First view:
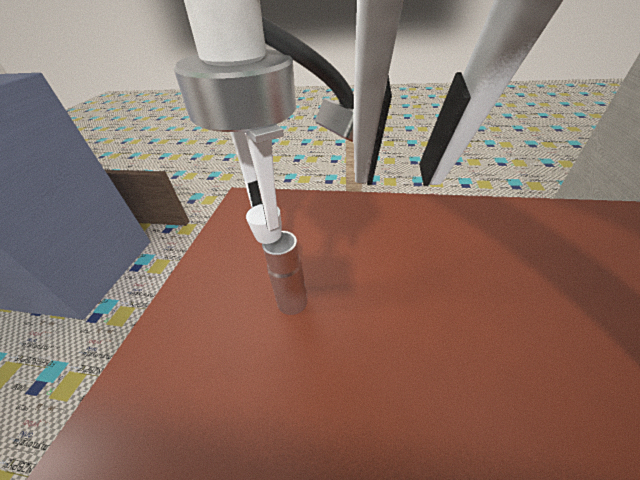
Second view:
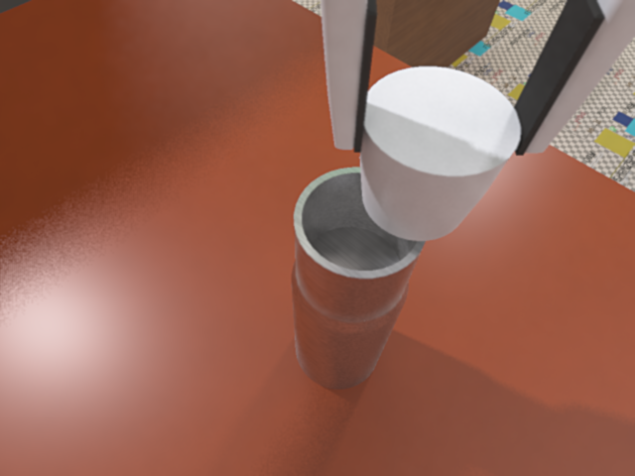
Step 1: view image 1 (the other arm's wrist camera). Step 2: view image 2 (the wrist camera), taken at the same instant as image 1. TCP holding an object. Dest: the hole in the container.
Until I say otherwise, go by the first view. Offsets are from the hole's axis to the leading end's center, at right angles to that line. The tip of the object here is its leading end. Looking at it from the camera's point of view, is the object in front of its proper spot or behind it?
behind
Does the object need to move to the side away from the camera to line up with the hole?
No
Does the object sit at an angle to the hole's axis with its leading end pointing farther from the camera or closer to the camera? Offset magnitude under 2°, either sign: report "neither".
neither
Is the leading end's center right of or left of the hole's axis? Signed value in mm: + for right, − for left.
-9.4
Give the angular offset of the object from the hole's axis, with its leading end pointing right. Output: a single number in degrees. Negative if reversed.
1
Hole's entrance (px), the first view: [279, 242]
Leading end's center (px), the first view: [268, 234]
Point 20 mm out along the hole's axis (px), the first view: [276, 228]
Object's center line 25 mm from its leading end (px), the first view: [264, 217]
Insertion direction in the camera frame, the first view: [0.06, 0.73, 0.68]
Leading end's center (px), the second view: [413, 197]
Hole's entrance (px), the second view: [360, 218]
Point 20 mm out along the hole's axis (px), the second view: [369, 171]
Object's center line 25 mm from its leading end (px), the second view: [435, 132]
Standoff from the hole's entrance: 3.5 mm
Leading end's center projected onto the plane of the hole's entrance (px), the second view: [411, 204]
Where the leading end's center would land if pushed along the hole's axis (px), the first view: [269, 237]
